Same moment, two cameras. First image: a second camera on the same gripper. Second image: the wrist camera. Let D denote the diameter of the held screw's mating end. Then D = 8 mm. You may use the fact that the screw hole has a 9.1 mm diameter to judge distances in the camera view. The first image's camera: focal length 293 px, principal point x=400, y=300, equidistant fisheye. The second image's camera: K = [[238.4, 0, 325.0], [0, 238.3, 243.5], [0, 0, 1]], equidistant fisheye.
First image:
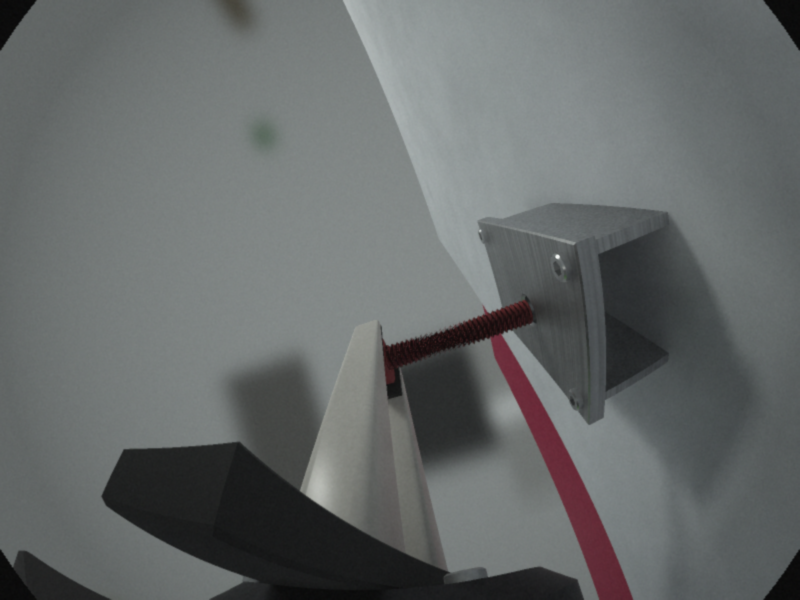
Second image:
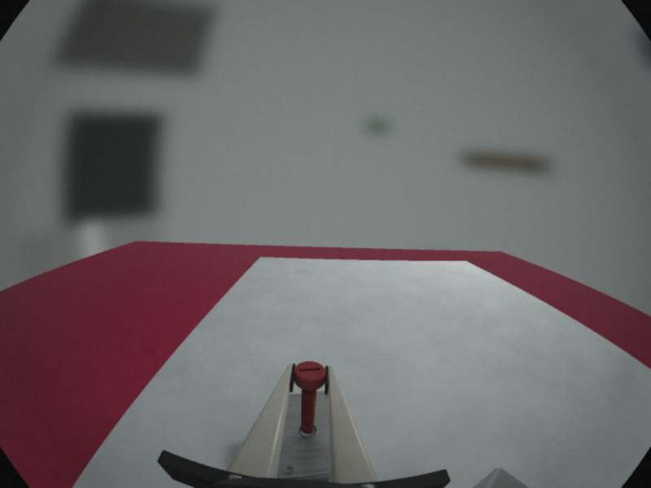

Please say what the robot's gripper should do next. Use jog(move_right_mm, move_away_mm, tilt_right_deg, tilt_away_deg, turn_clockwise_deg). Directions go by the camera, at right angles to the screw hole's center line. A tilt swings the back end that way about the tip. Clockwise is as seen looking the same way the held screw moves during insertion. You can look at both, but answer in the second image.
jog(0.1, 0.2, -2, 0, 0)

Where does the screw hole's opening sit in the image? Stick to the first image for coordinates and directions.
x=528, y=310

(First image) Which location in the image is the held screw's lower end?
x=528, y=311

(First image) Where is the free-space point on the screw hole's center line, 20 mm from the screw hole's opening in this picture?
x=468, y=333

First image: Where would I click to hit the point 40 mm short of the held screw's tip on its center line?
x=404, y=353

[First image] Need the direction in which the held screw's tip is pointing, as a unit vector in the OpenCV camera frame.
[0.95, -0.31, -0.09]

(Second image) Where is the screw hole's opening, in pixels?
x=307, y=429

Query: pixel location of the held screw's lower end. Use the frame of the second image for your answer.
x=307, y=429

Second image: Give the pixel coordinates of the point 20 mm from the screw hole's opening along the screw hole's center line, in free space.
x=307, y=410

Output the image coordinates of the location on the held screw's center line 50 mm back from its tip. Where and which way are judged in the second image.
x=309, y=374

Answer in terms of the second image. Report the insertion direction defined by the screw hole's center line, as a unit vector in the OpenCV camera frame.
[-0.03, 0.98, 0.20]

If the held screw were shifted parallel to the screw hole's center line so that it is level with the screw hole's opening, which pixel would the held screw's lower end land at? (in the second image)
x=307, y=429

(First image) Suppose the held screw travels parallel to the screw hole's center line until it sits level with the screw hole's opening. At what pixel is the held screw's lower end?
x=528, y=311
